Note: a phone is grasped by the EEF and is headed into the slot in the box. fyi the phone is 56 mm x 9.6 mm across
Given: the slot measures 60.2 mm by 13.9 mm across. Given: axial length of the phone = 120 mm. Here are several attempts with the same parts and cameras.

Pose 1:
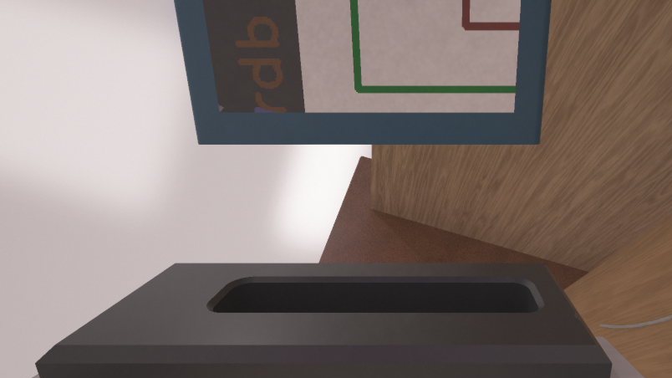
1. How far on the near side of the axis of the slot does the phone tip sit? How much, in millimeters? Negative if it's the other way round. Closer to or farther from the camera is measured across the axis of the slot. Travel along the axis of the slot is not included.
0.0
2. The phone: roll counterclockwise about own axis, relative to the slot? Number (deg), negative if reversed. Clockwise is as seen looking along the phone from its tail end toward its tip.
0
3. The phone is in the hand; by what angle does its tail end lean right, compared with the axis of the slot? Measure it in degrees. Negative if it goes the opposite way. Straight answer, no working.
0
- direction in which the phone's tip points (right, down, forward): [0.00, 0.95, 0.32]
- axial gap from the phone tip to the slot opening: 28.8 mm

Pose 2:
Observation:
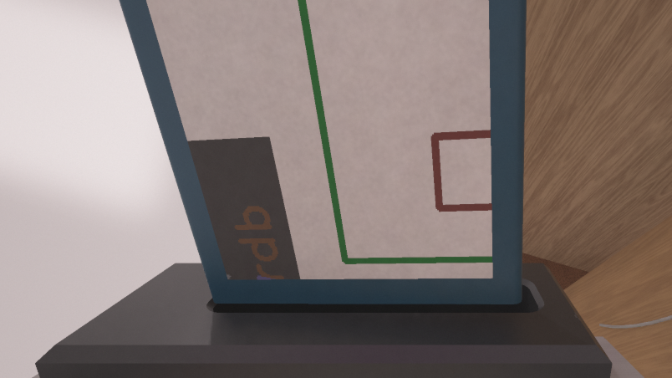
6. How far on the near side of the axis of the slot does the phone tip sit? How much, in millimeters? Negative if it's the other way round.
2.9
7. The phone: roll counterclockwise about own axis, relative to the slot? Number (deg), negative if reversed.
-7
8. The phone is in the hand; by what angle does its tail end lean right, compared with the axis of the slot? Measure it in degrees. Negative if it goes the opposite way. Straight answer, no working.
-5
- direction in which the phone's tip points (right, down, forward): [0.07, 0.91, 0.40]
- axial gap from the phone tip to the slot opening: 2.2 mm

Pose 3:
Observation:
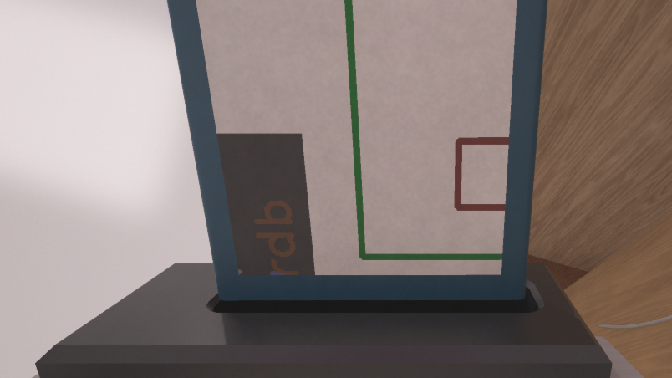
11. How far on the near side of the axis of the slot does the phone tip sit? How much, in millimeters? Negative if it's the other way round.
0.5
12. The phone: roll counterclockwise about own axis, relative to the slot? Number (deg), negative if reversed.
0
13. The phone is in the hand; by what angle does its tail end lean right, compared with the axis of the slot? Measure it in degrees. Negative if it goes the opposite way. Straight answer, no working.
0
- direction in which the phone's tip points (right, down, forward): [0.00, 0.95, 0.32]
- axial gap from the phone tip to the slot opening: 1.2 mm

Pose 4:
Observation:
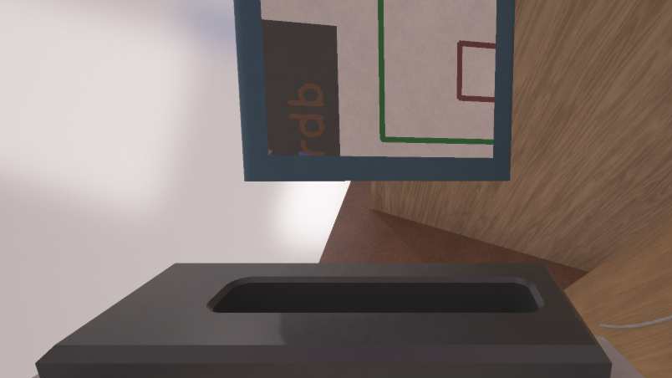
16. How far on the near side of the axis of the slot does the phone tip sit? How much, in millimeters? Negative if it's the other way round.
-17.4
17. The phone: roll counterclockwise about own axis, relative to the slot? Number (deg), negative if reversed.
15
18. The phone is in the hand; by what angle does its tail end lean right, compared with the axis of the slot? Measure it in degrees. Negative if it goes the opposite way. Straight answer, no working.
1
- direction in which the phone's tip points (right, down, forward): [0.00, 0.99, 0.15]
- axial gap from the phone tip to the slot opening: 18.4 mm

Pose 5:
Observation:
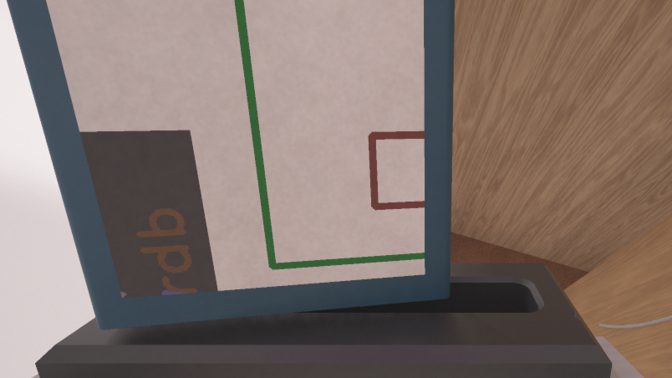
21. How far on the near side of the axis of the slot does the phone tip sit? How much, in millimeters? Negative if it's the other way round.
4.1
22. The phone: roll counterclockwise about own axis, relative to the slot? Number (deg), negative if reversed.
11
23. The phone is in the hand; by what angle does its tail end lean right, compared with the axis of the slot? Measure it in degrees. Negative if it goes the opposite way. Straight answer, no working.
0
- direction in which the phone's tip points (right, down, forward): [0.00, 0.95, 0.32]
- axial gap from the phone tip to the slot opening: 2.4 mm

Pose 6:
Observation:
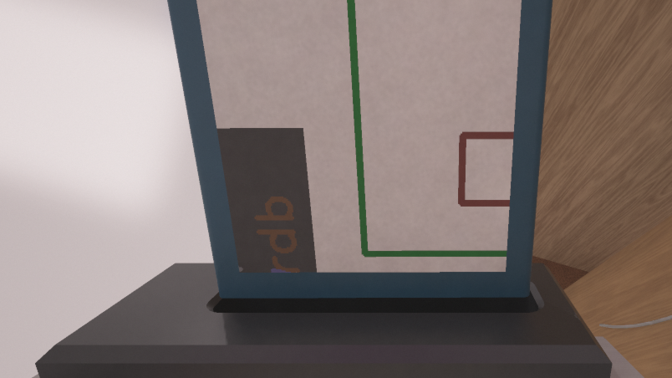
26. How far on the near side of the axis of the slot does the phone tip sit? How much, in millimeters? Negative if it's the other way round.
1.4
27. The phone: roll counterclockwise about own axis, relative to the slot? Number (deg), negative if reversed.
0
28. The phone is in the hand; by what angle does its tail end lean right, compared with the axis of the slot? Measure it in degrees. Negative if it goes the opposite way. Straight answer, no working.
0
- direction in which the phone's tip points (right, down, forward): [0.00, 0.95, 0.32]
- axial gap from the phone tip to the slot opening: 2.1 mm

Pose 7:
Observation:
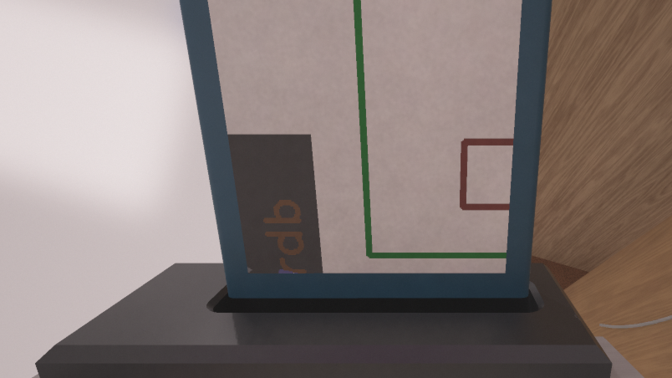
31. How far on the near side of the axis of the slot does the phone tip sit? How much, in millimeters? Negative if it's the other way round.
-0.9
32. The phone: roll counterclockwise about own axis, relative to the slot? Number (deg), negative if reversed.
0
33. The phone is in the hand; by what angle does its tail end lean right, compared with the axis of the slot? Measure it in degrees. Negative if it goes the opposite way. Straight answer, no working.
0
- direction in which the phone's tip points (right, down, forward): [0.00, 0.95, 0.32]
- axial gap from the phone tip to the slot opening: 0.9 mm

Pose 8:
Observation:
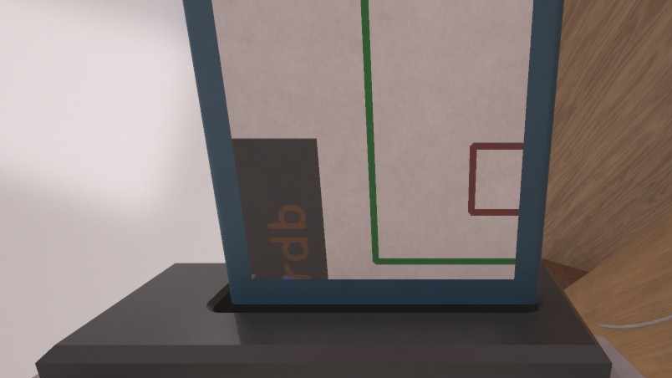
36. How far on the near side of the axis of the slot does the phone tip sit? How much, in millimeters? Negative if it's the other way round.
1.0
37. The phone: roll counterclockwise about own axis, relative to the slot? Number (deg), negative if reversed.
0
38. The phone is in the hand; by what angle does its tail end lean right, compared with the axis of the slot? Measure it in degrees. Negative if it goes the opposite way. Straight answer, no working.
0
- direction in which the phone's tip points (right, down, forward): [0.00, 0.95, 0.32]
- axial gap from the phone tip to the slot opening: 0.4 mm
